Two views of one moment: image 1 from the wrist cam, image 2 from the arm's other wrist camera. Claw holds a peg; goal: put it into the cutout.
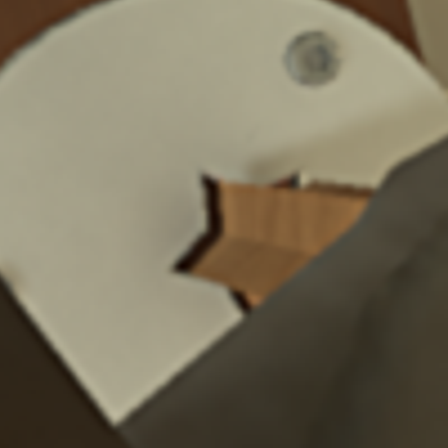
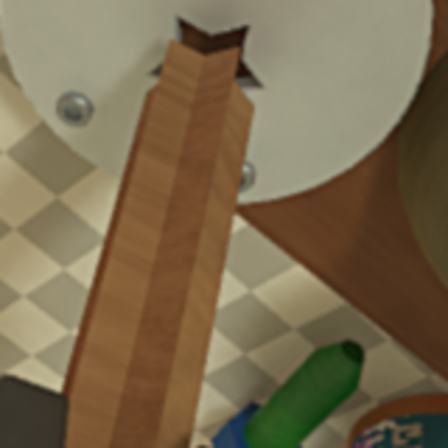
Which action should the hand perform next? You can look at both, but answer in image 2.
It's lined up and straight, so push it straight in.
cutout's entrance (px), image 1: (251, 242)
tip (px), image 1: (266, 247)
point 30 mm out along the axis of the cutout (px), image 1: (335, 263)
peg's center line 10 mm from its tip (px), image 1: (292, 253)
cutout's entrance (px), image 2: (208, 65)
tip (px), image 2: (202, 82)
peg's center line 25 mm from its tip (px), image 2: (179, 177)
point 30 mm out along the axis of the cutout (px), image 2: (180, 177)
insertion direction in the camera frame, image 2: [0.20, -0.78, 0.60]
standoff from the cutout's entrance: 4.8 mm
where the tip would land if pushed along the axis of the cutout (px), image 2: (206, 65)
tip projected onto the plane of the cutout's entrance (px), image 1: (253, 244)
